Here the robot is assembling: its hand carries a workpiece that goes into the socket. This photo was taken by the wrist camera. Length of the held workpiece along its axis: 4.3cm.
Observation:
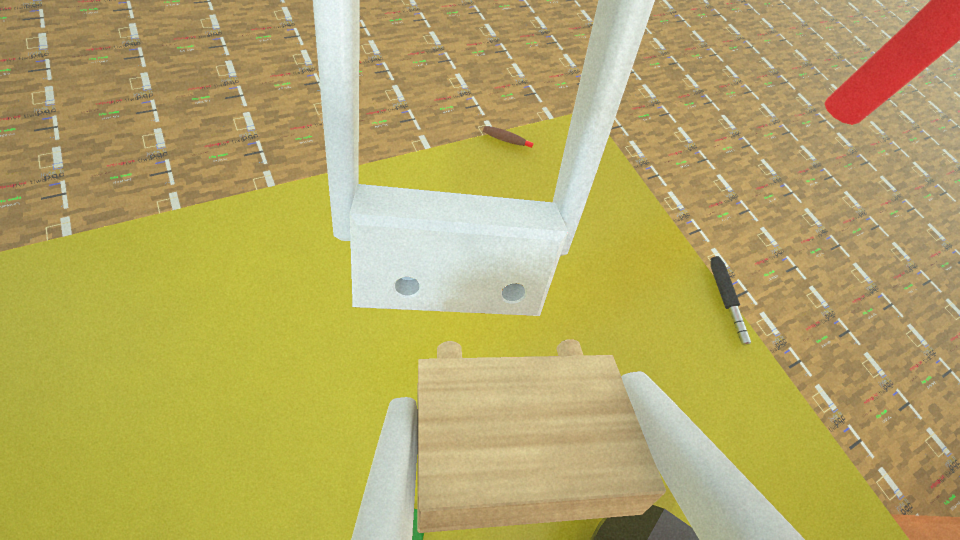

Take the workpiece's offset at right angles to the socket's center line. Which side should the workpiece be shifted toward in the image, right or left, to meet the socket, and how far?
Left, 12 mm
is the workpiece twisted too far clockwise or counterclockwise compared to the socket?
counterclockwise
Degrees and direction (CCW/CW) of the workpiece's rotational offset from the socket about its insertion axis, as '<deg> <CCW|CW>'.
3 CCW
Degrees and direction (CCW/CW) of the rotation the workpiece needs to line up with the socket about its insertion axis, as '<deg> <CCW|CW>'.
3 CW
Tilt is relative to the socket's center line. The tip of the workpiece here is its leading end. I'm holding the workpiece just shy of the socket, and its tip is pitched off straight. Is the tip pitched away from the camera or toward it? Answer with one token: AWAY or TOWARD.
TOWARD
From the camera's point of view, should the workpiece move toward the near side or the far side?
Toward the near side.
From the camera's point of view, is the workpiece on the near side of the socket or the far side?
The far side.
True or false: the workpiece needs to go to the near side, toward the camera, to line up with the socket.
True
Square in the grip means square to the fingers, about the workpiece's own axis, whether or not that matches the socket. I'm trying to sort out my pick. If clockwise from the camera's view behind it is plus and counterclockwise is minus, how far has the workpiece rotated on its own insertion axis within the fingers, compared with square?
8°
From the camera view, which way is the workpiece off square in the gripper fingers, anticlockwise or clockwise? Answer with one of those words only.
clockwise
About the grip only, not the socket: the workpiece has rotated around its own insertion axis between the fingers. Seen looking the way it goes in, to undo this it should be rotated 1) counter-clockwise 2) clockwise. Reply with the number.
1
